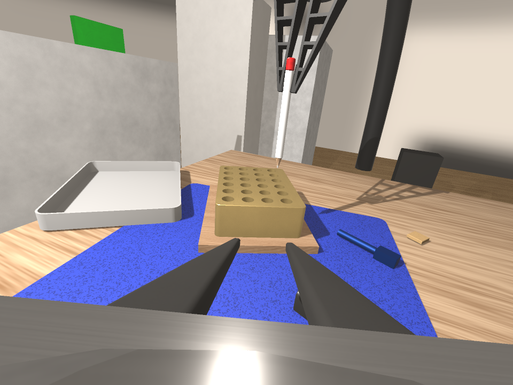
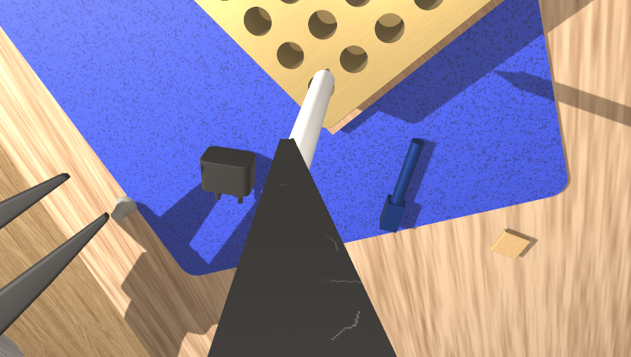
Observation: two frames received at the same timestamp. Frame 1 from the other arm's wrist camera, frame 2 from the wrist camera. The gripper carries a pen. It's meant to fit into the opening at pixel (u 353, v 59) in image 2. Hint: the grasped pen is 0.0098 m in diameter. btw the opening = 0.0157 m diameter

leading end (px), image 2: (327, 69)
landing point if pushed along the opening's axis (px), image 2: (336, 45)
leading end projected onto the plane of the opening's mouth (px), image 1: (274, 193)
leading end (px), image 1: (277, 168)
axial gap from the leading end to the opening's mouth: 37 mm

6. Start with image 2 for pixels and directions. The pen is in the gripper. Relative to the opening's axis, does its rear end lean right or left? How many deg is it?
0.0 deg

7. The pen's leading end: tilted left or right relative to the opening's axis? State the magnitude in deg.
0.0 deg
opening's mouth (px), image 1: (282, 193)
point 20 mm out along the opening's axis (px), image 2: (351, 72)
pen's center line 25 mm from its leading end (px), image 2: (321, 89)
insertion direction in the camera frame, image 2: [0.14, -0.55, 0.82]

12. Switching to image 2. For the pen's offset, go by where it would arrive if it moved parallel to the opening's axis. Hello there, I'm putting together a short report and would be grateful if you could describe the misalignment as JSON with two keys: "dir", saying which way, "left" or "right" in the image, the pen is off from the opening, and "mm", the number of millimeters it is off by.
{"dir": "left", "mm": 12}
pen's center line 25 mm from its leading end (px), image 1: (279, 149)
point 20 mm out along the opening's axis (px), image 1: (284, 179)

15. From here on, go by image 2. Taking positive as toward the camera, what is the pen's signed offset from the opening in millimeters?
+5 mm

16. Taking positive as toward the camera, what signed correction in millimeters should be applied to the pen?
-5 mm

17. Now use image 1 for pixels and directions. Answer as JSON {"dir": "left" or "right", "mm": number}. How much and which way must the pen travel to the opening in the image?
{"dir": "right", "mm": 11}

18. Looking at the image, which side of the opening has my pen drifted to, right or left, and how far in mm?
Left, 11 mm
